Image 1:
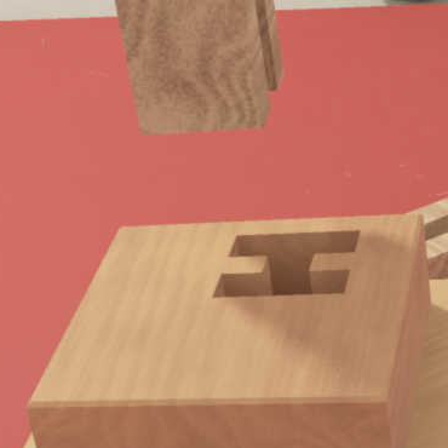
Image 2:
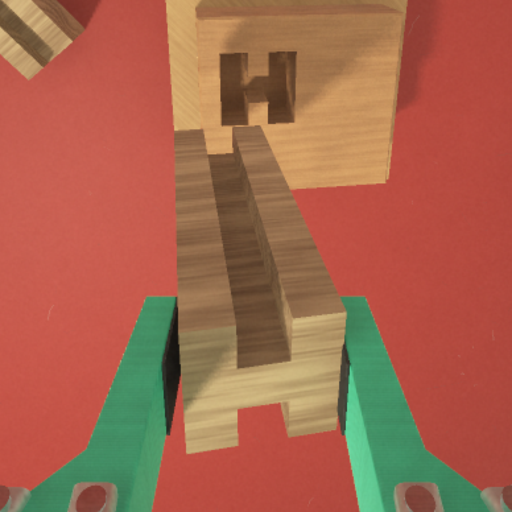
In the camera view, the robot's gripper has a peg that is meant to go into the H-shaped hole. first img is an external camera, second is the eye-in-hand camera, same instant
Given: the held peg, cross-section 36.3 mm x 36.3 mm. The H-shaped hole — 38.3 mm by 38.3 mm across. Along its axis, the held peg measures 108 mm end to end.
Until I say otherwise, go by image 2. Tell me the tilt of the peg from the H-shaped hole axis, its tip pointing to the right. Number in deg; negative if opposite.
-2

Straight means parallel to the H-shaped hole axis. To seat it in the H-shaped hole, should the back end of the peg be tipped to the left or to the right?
left

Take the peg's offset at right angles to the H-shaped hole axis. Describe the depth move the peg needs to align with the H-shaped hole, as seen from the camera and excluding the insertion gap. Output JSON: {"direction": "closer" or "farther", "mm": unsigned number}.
{"direction": "closer", "mm": 15}

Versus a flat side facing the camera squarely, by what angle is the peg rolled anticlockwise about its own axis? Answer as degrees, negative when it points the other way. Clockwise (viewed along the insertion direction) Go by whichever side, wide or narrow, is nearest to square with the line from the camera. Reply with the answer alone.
-9

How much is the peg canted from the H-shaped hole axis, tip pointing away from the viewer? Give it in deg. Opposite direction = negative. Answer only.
-1

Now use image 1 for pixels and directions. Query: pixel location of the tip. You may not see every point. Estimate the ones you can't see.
[214, 103]

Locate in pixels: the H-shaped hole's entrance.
[288, 263]

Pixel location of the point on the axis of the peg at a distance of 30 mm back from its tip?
[197, 8]

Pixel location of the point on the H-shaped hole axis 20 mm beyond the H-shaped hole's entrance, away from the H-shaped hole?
[279, 202]

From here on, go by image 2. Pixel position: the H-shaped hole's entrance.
[258, 89]

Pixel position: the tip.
[218, 166]

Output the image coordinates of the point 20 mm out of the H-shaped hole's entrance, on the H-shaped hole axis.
[263, 102]

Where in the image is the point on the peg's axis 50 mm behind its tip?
[232, 234]

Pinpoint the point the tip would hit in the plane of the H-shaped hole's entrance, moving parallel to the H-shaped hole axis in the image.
[214, 129]

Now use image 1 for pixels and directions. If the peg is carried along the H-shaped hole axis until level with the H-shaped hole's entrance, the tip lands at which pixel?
[234, 230]
